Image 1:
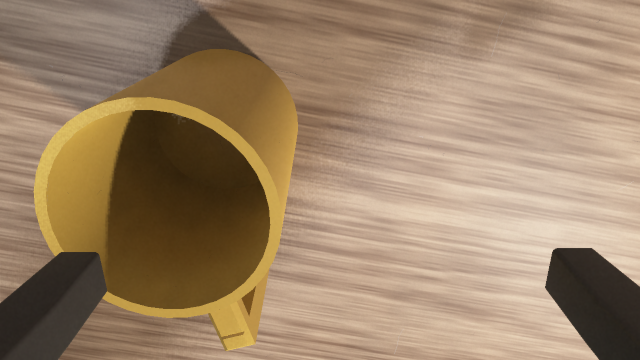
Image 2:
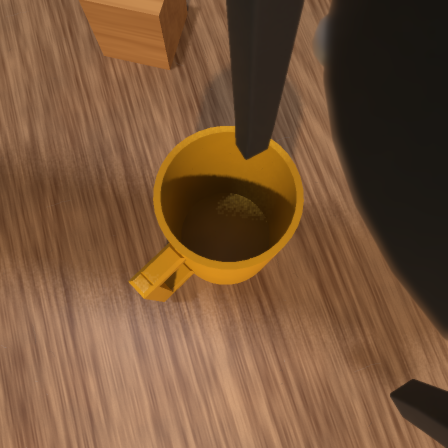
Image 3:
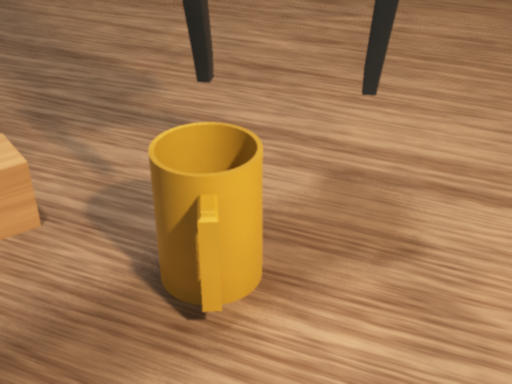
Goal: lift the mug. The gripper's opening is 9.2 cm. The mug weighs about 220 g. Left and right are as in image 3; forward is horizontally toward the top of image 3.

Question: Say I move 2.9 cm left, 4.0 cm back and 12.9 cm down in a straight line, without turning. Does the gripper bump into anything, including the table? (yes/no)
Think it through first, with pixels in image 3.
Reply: Path of the gripper's tip: (285, 85) to (239, 292)
Height above the table: 14.5 cm to 1.6 cm
After 8.7 cm, a finger hits the mug at (160, 162).
Answer: yes
